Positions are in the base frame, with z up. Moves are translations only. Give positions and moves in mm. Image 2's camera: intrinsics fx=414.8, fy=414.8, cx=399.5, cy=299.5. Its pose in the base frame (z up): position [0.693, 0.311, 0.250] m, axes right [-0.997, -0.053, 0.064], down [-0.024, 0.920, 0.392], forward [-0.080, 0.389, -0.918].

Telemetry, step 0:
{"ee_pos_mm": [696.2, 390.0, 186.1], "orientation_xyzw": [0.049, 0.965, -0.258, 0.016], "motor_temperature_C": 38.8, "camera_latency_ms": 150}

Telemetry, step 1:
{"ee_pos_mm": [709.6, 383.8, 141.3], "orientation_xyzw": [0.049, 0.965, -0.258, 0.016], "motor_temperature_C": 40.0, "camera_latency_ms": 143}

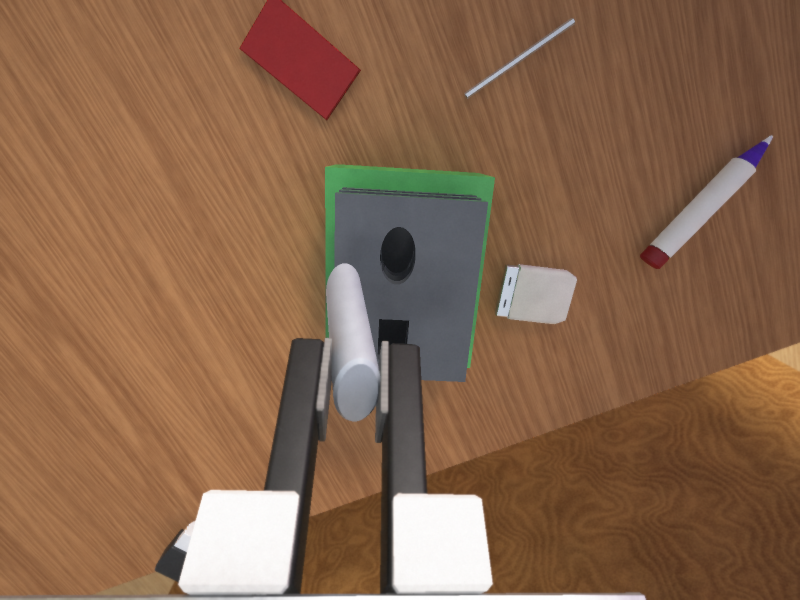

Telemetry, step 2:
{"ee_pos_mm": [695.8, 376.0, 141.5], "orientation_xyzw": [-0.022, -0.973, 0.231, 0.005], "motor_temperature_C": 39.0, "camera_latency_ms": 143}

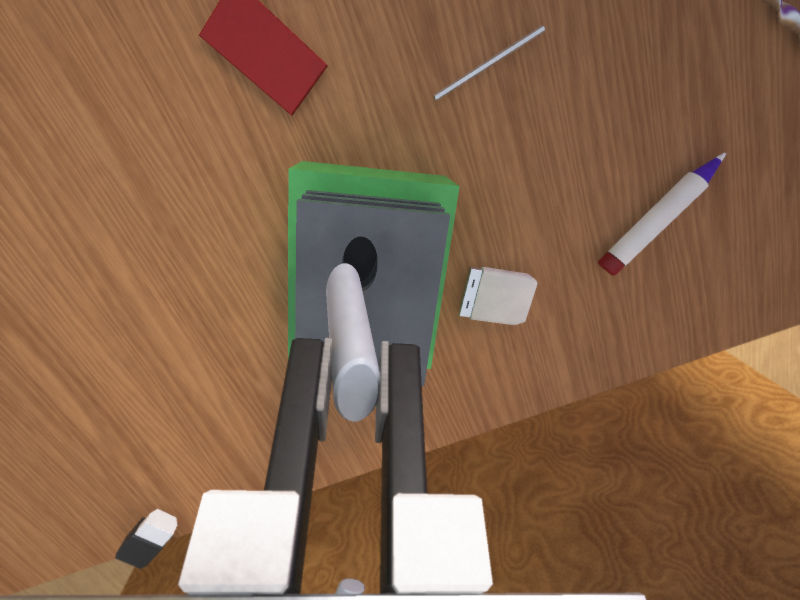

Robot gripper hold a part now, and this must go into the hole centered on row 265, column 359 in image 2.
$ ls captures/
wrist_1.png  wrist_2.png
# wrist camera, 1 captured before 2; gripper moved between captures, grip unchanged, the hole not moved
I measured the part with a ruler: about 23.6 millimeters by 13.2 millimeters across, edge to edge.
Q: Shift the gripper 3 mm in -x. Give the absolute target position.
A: [692.8, 376.0, 141.5]

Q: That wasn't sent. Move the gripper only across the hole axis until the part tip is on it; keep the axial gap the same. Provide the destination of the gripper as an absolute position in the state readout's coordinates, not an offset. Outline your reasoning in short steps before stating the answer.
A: Now at [695.8, 376.0, 141.5]
Move by [-5.6, -1.0, 0.0]
x: 695.8 - 5.6 = 690.2
y: 376.0 - 1.0 = 375.0
z: 141.5 + 0.0 = 141.5
Answer: [690.2, 375.0, 141.5]
